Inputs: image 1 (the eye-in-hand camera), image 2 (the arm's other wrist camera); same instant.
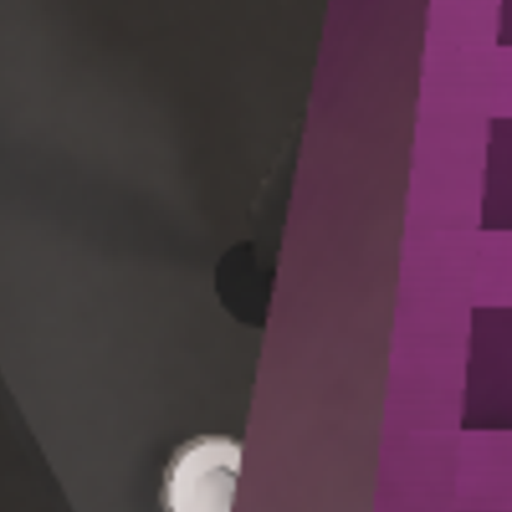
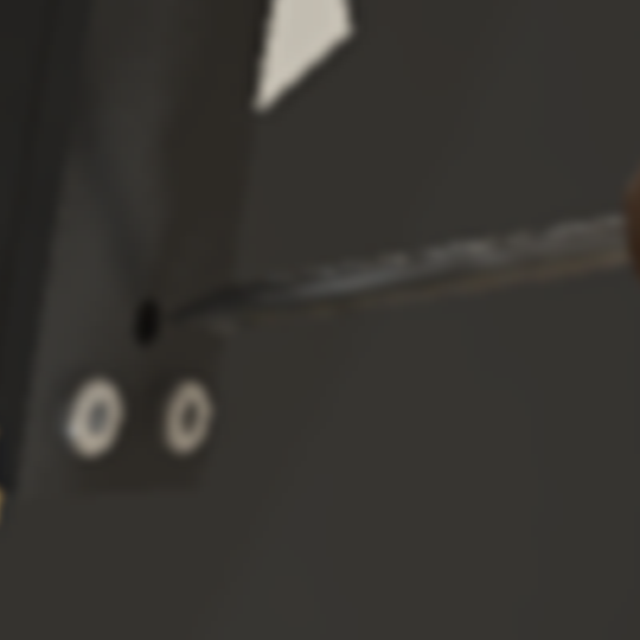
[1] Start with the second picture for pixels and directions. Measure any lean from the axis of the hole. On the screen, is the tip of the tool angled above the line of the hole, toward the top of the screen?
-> No
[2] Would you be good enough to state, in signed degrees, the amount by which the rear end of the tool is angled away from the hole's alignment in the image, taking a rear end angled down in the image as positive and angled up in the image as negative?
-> -17.5°
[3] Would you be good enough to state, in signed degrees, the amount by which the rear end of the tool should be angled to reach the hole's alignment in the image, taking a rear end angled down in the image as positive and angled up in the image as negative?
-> +17.5°
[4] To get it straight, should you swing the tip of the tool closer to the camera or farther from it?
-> farther
